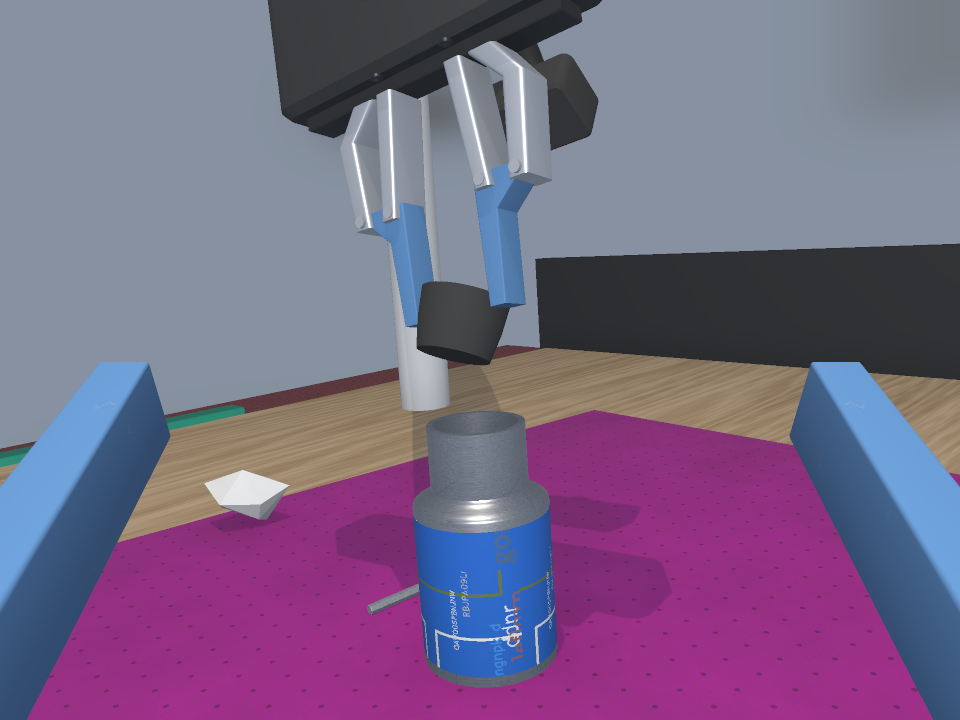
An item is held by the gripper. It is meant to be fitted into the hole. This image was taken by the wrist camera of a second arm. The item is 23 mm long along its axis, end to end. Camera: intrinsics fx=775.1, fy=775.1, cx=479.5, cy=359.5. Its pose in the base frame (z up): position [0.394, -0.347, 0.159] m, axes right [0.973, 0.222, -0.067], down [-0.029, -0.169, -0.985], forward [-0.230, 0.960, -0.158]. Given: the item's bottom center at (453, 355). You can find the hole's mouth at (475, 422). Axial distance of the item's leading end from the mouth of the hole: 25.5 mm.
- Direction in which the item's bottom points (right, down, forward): [-0.21, 0.97, -0.16]

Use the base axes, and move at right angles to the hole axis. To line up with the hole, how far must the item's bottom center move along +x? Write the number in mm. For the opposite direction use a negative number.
+6.5

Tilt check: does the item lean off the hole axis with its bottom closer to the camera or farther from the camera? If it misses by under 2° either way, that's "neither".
Closer

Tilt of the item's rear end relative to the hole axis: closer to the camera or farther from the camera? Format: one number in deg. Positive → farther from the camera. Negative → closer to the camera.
+18

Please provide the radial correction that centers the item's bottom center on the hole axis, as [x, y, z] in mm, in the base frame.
[6.5, 0.6, 0.0]

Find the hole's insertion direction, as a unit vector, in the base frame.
[0.00, 0.00, -1.00]

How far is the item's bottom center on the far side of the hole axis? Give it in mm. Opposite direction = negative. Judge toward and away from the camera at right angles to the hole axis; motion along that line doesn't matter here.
+1.1

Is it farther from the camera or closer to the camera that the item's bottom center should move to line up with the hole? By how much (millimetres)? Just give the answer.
1.1 mm closer

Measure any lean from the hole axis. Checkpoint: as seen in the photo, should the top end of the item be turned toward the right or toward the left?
left

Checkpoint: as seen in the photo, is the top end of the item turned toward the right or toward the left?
right

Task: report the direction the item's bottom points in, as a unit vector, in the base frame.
[-0.19, -0.36, -0.91]
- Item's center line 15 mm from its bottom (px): (461, 316)
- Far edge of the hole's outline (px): (474, 412)
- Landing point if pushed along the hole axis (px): (458, 423)
